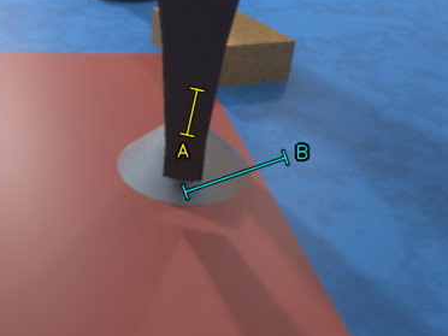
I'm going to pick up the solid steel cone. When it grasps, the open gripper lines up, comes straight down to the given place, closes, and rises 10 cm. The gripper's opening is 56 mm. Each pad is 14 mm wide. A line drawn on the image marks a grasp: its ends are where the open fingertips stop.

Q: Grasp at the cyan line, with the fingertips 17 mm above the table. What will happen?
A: The fingers miss it, and close on air.
